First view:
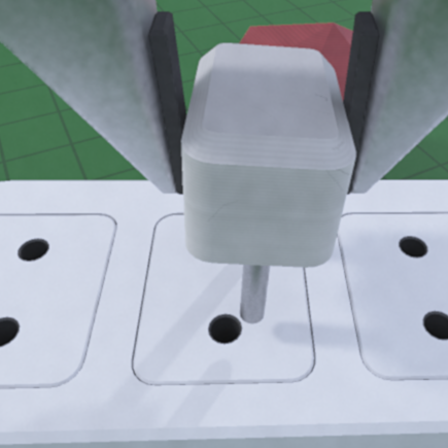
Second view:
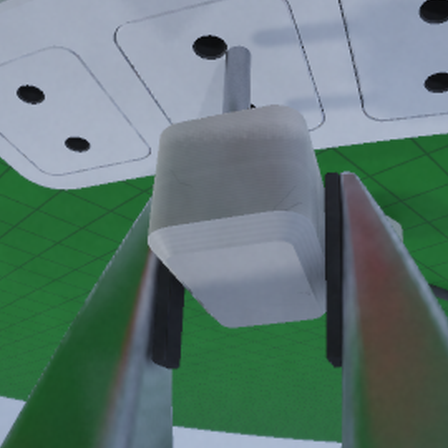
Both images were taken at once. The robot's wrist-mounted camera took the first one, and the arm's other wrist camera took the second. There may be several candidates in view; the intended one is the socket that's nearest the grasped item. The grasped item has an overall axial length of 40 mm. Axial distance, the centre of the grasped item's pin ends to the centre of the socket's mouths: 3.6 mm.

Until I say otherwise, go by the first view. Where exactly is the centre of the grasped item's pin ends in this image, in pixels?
(252, 273)

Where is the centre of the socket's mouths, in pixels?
(226, 285)

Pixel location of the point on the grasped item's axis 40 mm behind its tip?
(269, 84)

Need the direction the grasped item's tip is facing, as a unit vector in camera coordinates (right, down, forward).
[-0.08, 0.78, 0.63]

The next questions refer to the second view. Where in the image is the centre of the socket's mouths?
(227, 81)

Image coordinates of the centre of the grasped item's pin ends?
(252, 91)

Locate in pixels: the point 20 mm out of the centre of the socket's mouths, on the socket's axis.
(220, 169)

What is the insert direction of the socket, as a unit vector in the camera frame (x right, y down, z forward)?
[-0.02, -0.91, 0.41]

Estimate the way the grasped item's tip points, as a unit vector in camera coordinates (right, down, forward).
[-0.05, -0.88, 0.48]

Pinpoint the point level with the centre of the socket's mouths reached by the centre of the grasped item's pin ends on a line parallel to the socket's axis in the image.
(253, 76)

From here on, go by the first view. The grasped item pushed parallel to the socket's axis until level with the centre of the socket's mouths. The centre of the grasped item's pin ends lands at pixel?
(252, 285)

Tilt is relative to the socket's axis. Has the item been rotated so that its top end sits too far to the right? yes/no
yes

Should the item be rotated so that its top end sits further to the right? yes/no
no

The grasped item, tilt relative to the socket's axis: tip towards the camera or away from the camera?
towards

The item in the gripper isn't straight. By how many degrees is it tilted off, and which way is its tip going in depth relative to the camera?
4°, tip toward the camera

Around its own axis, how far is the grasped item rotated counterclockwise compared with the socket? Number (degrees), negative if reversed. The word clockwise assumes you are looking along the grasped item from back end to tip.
-2

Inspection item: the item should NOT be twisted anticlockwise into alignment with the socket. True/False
False

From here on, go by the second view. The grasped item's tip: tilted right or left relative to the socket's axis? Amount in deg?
left, 1°
